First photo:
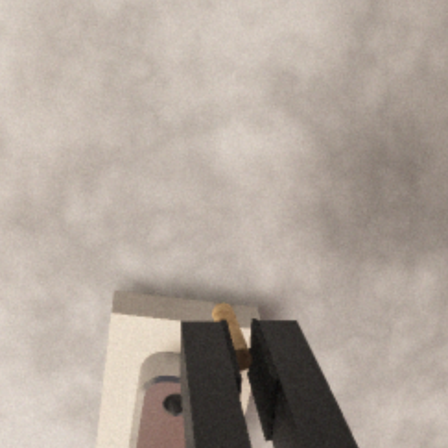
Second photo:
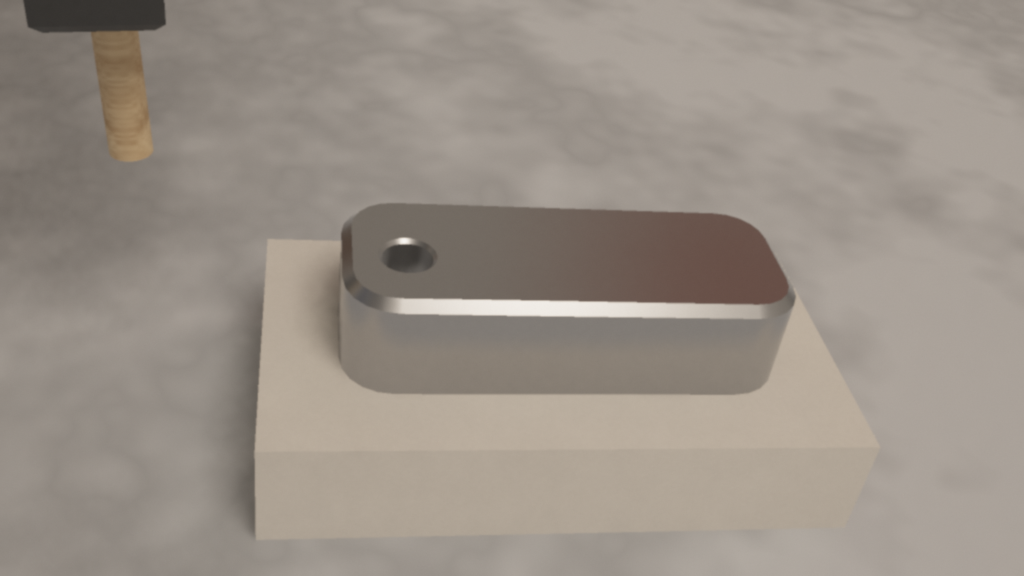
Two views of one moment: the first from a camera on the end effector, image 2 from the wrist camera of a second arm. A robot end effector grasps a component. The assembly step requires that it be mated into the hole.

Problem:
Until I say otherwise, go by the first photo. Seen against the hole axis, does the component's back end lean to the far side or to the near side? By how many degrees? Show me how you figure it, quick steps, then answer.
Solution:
If it were straight, the component would be seen about 27° from end-on
It's seen about 25° from end-on
Its back end leans 27 - 25 = 2° to the near side, so its tip points to the far side
Answer: near side, 2°
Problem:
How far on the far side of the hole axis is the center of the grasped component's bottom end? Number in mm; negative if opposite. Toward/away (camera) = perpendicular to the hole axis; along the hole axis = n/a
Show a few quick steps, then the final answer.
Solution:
The first photo: tip at (222, 313), hole at (175, 404)
The second photo: tip at (131, 151), hole at (407, 255)
Let g be the gap along the axis, d the offset away from the first photo's camera, and s the offset to the right in the first photo
s ≈ 17.1 mm
In the first photo it looks -23.7 mm out along the axis: 0.56 g + 0.83 d - 0.06 s = -23.7
In the second photo it looks 11.0 mm out along the axis: 0.81 g + 0.22 d + 0.54 s = 11.0
Solving: g = 11.8 mm, d = -35.2 mm
Answer: -35.2
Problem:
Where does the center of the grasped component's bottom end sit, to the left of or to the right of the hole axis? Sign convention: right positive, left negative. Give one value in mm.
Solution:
+17.1
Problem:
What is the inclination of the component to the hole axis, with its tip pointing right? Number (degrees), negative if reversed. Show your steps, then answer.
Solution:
Tip at (222, 313)
20 mm back along its center line: (234, 345)
If it were straight, that would be at (231, 348)
The difference has a component of 3.3 px right
At about 4.1 px/mm, that's 3.3 / 4.1 = 0.8 mm
Its back end leans asin(0.8 / 20) = 2° that way, so its tip points left
Answer: -2
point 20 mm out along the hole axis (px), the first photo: (178, 443)
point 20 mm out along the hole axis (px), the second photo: (418, 135)
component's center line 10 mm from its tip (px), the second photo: (122, 85)
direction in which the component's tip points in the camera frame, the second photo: [-0.07, 0.81, 0.58]
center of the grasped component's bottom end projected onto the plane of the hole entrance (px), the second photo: (137, 222)
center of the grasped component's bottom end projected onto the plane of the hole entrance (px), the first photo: (218, 295)
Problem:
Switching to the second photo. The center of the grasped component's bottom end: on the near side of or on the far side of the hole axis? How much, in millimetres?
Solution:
far side, 7.8 mm
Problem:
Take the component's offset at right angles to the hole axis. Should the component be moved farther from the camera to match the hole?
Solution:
No
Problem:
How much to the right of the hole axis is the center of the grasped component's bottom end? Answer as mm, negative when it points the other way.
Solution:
-38.5
